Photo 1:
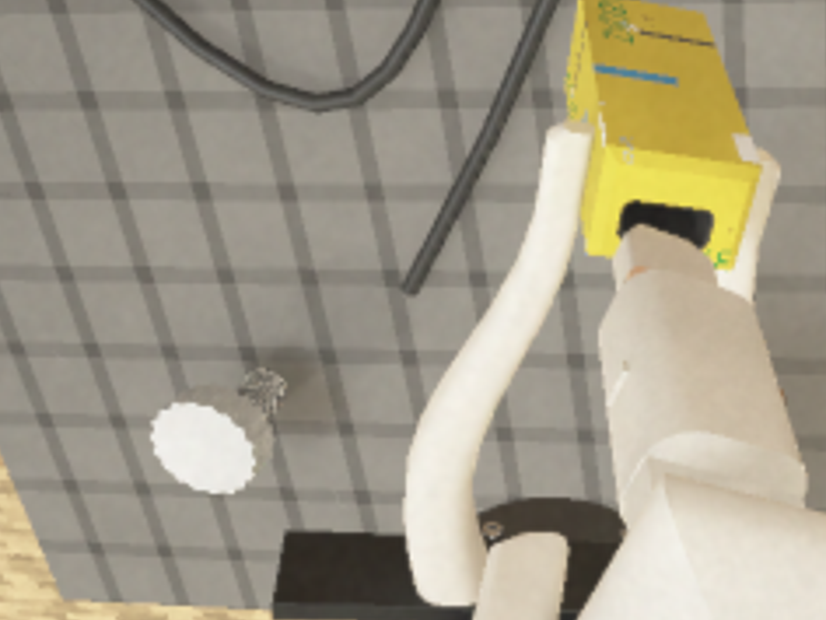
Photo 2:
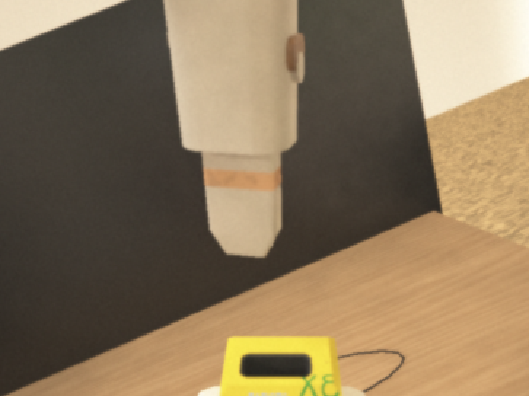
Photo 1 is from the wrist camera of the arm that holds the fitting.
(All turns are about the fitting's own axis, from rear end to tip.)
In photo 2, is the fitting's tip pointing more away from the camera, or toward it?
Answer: away
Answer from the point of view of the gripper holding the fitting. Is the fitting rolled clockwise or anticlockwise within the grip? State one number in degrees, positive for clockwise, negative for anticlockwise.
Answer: 28
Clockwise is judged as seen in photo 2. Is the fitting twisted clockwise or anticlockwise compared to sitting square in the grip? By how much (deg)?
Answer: 28° clockwise
